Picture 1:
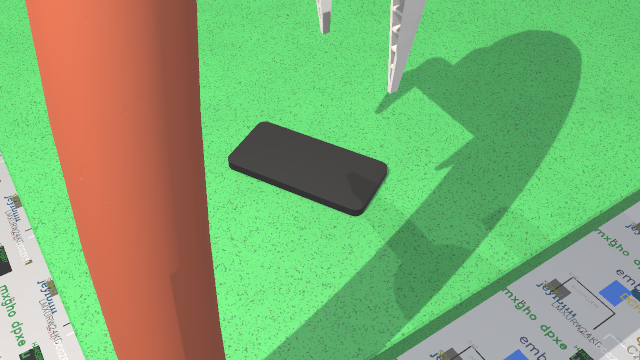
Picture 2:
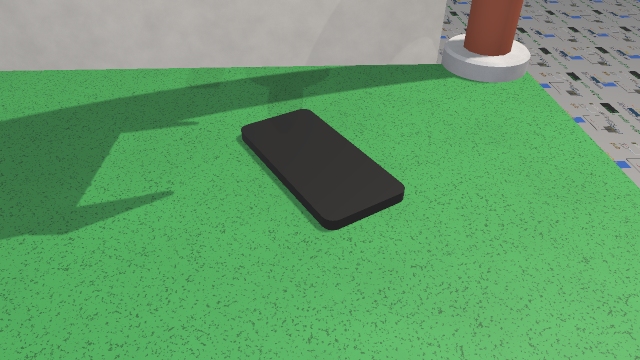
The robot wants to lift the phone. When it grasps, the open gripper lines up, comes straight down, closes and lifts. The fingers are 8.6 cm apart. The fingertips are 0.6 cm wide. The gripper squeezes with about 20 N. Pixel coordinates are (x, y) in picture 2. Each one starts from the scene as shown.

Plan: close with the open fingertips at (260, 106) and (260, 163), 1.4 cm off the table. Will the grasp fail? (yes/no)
yes

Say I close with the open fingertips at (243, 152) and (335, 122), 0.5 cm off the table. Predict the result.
It's held firmly, and lifts cleanly.

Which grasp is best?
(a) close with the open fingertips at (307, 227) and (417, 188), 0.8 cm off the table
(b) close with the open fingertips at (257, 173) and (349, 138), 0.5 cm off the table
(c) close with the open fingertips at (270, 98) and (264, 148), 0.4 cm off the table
(b)
